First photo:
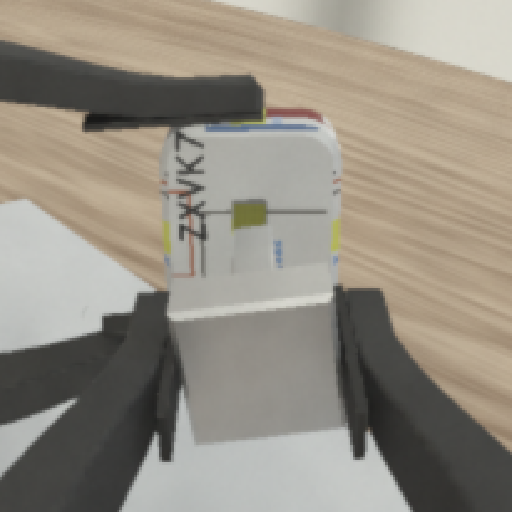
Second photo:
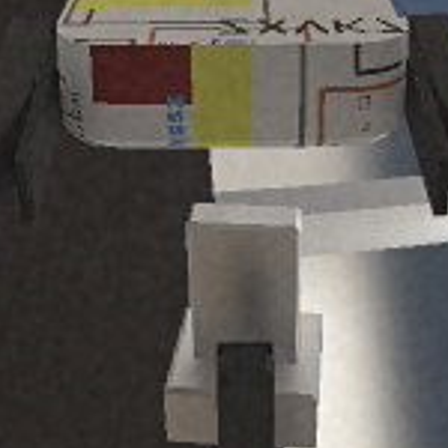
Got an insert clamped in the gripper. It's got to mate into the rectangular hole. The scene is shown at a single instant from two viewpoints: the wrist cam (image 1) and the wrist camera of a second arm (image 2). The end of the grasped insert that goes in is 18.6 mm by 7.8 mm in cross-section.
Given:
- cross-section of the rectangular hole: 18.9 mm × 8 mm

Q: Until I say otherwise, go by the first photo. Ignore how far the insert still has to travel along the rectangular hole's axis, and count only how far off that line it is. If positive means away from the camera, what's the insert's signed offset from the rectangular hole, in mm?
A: -3 mm
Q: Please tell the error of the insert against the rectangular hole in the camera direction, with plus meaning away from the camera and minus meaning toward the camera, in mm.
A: -3 mm
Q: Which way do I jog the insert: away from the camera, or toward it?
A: away
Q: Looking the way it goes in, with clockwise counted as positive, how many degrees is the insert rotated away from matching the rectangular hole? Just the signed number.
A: -6.8
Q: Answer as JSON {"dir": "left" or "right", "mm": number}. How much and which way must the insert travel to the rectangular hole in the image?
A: {"dir": "left", "mm": 2}
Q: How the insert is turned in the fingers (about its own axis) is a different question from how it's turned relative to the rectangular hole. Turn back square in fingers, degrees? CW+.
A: +6.8°
